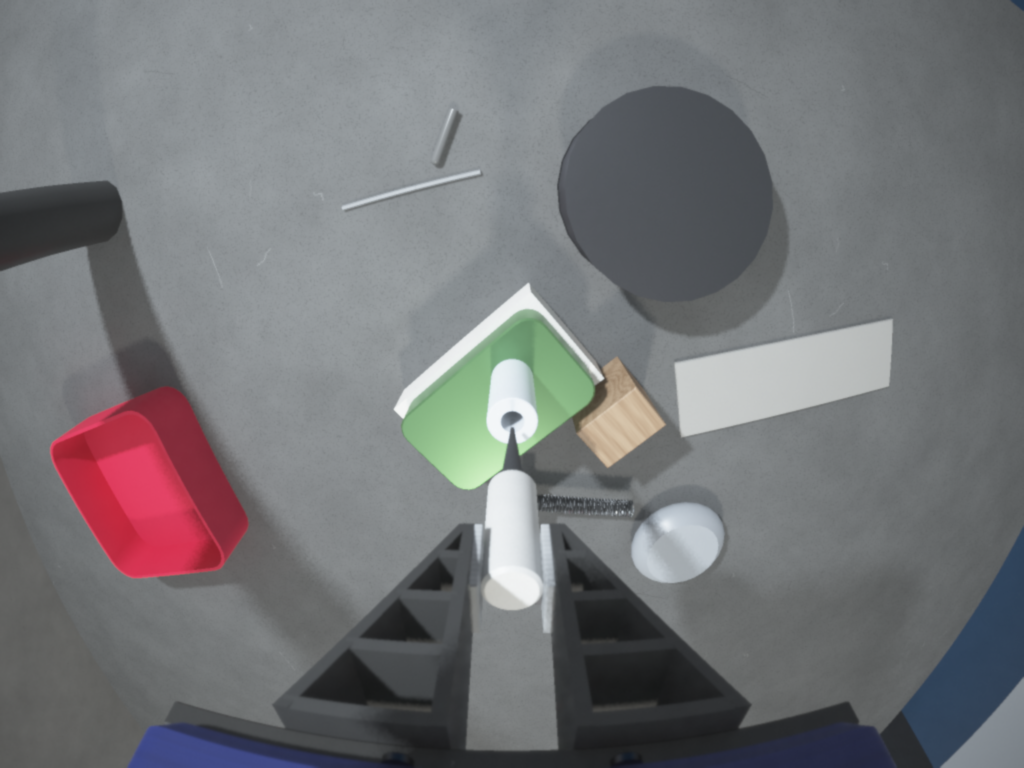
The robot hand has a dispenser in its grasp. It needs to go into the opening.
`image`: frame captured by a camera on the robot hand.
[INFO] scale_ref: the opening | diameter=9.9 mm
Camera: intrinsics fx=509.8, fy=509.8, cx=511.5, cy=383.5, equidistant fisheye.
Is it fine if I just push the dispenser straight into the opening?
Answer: Yes. It's lined up and straight, so push it straight in.

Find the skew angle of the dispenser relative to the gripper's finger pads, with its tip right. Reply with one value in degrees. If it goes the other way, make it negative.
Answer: 0

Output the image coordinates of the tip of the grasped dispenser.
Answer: (512, 428)

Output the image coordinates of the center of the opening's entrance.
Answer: (512, 421)

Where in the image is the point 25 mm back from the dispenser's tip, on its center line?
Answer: (512, 460)

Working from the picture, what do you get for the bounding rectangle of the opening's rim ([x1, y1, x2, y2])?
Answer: [500, 410, 524, 432]

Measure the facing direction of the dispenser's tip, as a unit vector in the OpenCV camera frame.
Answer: [0.00, -0.36, 0.93]

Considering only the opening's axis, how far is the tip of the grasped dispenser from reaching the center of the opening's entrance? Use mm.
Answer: 6.6 mm

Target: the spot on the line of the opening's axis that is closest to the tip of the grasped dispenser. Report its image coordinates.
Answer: (512, 428)

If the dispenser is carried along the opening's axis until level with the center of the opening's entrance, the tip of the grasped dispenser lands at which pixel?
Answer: (512, 421)
